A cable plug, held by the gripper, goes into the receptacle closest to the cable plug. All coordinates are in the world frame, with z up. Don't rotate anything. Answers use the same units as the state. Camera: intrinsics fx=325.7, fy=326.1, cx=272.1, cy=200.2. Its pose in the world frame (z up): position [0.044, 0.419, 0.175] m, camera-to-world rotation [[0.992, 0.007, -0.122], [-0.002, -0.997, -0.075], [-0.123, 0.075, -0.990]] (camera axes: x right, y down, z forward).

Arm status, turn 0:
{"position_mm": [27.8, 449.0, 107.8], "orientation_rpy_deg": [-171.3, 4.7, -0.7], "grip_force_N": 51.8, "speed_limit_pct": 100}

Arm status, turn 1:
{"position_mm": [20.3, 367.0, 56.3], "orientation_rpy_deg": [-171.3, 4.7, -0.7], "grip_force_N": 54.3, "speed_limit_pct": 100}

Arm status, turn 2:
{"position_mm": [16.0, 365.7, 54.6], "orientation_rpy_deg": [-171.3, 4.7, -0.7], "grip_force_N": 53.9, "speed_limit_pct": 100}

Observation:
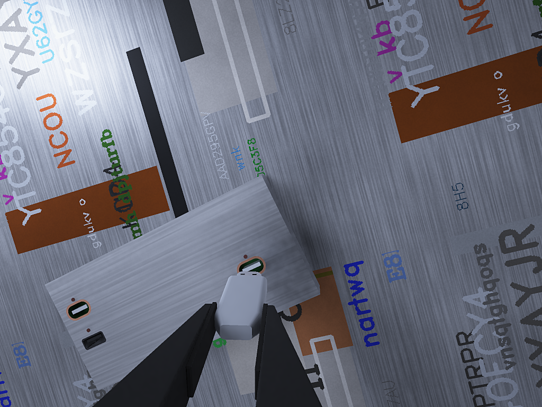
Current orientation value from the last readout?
[-171.3, 4.7, -0.7]
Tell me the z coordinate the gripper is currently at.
54.6 mm
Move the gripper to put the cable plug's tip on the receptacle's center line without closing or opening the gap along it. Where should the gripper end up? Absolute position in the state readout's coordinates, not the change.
[15.0, 367.6, 54.6]
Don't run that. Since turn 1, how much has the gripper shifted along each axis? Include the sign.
[-4.3, -1.3, -1.7]
